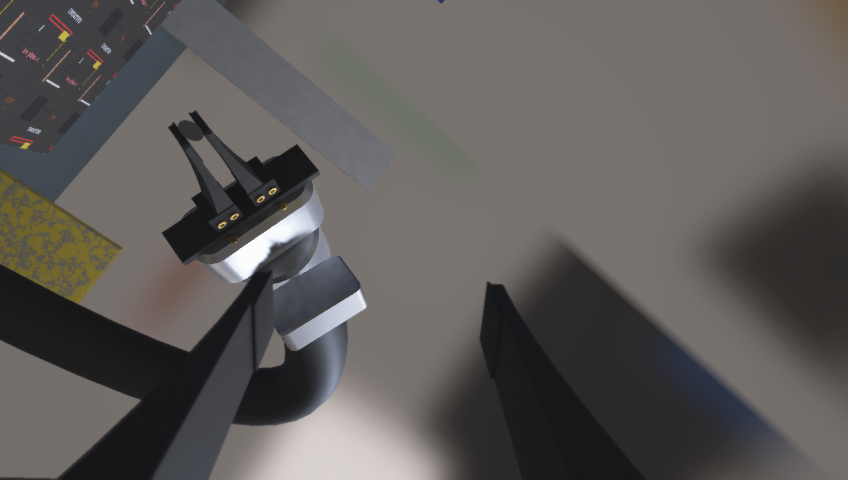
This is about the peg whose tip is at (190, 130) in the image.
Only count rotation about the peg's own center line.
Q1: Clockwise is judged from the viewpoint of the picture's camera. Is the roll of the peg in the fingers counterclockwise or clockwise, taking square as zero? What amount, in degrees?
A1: counterclockwise, 21°
